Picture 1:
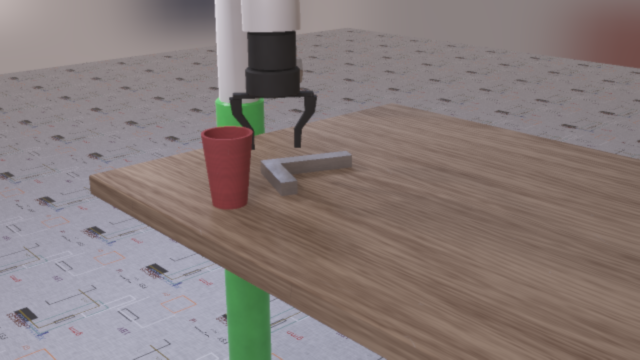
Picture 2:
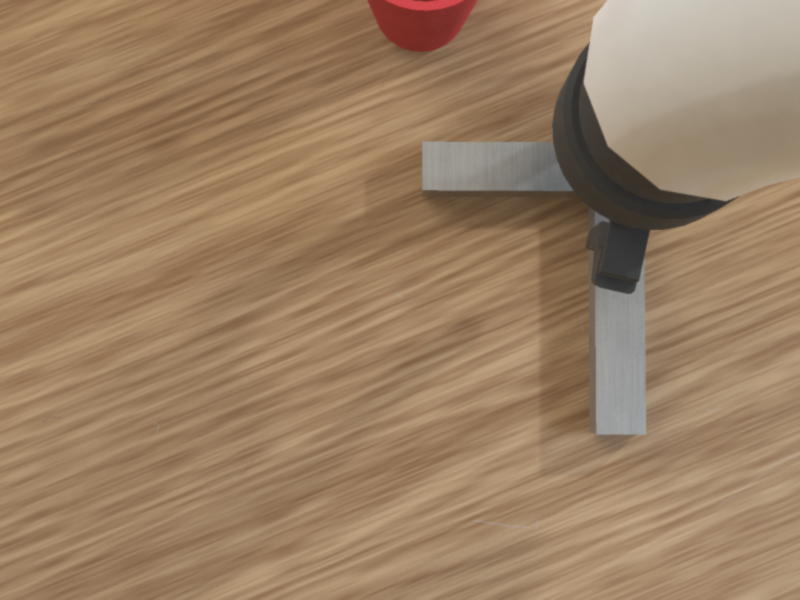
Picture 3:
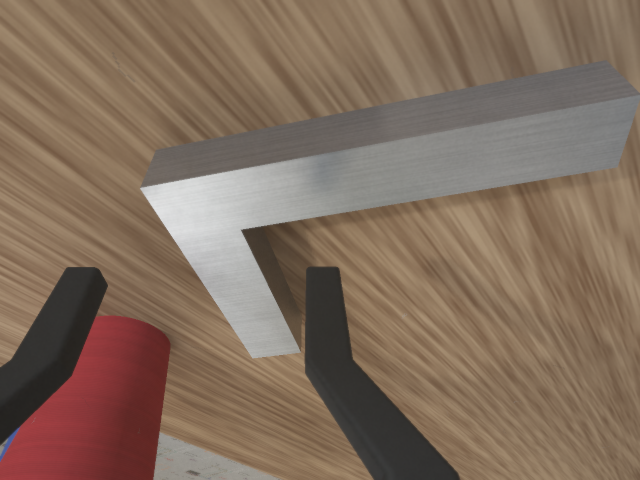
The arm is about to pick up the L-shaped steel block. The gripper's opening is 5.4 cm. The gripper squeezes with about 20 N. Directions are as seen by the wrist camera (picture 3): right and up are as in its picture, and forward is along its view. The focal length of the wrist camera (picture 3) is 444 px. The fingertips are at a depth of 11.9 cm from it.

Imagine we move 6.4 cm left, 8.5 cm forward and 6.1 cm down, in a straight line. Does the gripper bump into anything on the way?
Yes.

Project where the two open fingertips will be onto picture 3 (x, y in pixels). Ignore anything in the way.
[53, 394] and [172, 393]

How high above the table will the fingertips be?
2.4 cm

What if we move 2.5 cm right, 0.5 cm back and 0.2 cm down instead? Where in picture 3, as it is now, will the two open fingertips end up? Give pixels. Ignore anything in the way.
[193, 286] and [404, 286]

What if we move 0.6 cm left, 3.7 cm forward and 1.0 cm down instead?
[137, 295] and [291, 295]

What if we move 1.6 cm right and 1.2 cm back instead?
[147, 282] and [372, 281]

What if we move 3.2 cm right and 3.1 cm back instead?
[188, 291] and [461, 290]
